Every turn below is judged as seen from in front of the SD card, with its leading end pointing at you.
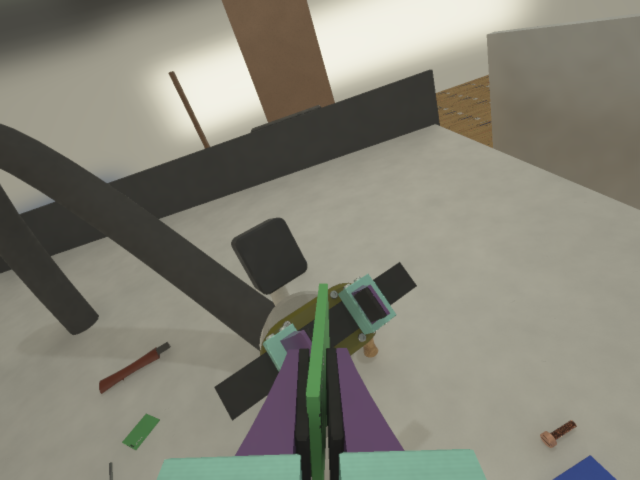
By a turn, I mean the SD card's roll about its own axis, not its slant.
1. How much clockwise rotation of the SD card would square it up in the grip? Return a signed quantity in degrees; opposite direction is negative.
-1
